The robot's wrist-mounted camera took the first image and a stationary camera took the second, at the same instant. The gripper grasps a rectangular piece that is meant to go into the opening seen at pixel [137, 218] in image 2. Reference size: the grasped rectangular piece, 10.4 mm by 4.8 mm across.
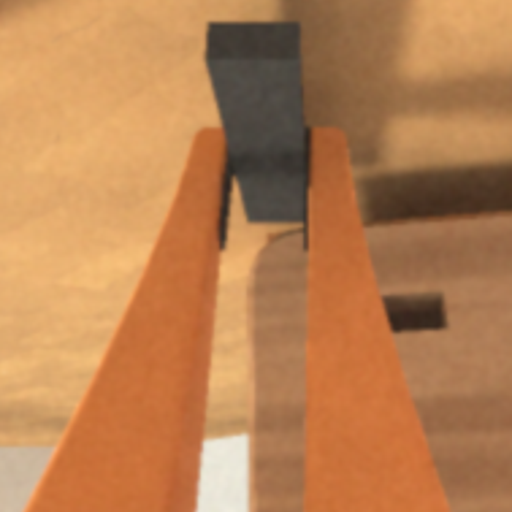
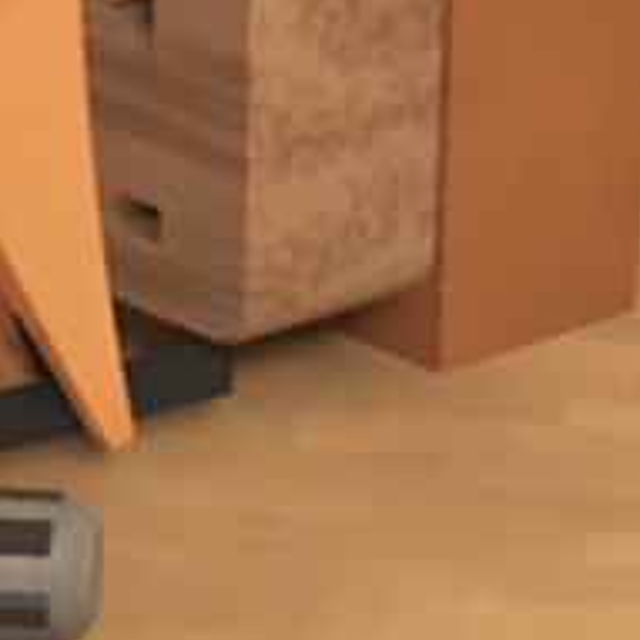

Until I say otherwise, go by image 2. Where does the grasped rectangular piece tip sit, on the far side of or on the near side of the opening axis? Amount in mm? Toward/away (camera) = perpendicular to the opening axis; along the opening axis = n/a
11 mm to the near side
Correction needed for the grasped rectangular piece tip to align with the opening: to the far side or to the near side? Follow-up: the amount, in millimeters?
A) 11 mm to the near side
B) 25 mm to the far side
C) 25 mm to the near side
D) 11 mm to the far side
D
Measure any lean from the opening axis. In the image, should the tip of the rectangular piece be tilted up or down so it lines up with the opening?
up
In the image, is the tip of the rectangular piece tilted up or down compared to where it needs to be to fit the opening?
down
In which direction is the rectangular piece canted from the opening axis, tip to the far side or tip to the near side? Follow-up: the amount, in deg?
5 deg to the near side
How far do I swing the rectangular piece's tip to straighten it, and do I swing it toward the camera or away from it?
5°, away from the camera
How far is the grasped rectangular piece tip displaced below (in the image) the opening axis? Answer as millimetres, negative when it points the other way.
26
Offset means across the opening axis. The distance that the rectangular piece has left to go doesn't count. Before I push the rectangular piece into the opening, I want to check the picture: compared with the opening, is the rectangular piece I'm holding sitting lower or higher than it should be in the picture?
lower
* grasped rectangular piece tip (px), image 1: (277, 209)
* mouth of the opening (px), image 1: (410, 312)
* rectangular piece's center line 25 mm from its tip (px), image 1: (269, 155)
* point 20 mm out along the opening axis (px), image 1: (408, 283)
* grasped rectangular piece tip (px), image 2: (214, 368)
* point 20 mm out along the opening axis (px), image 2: (37, 244)
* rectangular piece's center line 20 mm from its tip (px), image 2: (106, 394)
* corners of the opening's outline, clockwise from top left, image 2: (113, 189), (161, 209), (161, 246), (113, 226)
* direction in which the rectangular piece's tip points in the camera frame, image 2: [0.75, -0.20, 0.64]
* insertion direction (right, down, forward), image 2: [0.67, -0.23, 0.70]
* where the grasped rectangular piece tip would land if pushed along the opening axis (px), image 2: (223, 365)
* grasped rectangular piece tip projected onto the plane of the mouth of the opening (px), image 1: (279, 213)
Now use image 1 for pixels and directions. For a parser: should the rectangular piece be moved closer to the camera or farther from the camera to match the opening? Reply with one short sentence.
It should be moved closer to the camera.
